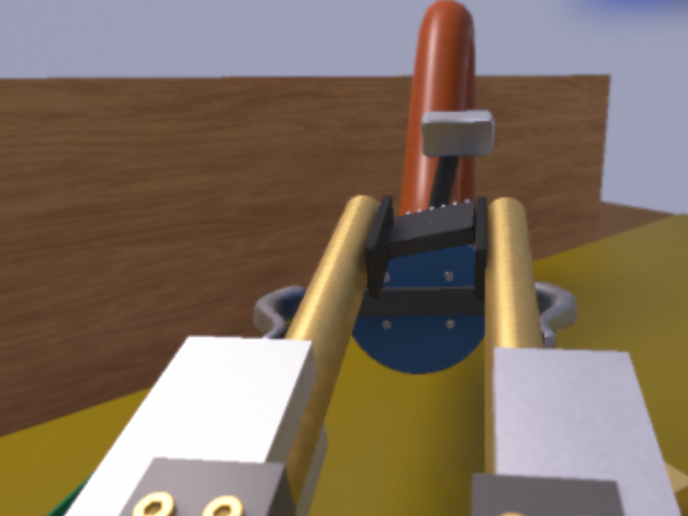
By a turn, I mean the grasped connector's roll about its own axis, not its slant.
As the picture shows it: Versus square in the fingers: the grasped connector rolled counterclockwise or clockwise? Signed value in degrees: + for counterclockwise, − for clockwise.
13

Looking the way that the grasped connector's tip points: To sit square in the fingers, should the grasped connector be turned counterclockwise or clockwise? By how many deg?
Clockwise, 13°

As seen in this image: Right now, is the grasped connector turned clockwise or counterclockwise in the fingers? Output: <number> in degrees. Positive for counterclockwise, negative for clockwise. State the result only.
13

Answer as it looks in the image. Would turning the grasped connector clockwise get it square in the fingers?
Yes

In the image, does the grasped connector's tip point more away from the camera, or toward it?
Away
